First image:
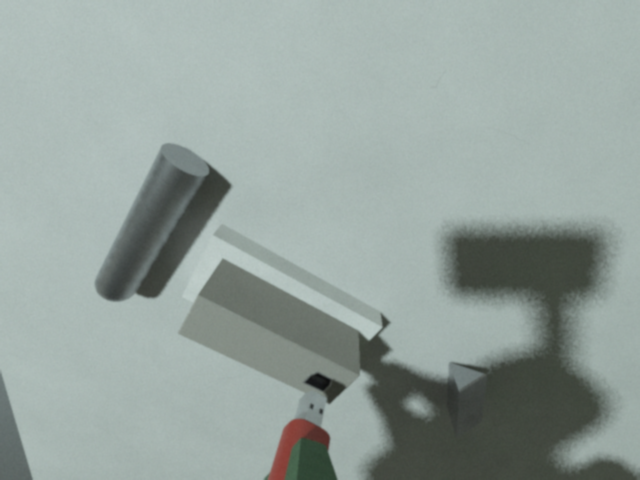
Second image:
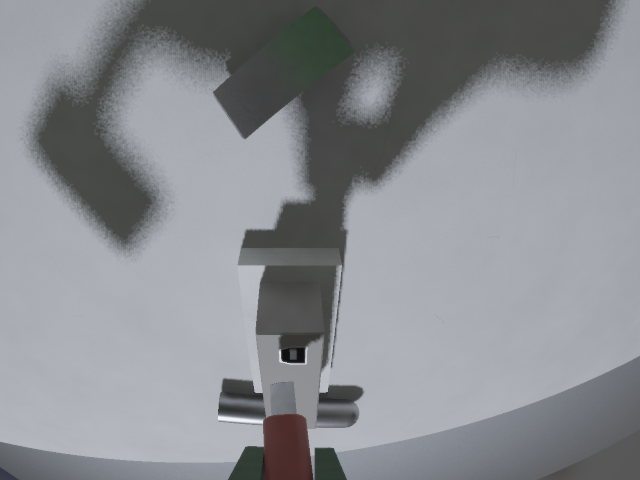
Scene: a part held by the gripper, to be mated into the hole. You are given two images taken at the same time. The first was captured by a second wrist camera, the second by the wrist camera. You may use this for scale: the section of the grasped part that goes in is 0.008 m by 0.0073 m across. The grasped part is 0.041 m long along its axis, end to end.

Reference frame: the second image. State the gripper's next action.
Tilt the part's tail end 4° left and 5° closer to the camera, pivoting on its leading end. Roll it 2° clockwise, as seen from its tail end. Move the part 3.5 mm right and 3.0 mm closer to the camera. Then push it straight in.
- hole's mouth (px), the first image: [319, 381]
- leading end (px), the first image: [314, 398]
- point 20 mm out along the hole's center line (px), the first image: [314, 433]
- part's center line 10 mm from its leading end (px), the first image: [308, 426]
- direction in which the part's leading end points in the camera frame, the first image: [0.19, -0.48, 0.86]
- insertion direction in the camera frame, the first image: [0.08, -0.49, 0.87]
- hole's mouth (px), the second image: [293, 355]
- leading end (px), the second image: [282, 387]
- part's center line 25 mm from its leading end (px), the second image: [288, 463]
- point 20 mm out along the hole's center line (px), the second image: [294, 408]
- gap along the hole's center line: 10.6 mm
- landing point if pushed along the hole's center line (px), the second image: [282, 361]
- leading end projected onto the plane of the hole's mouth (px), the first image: [317, 373]
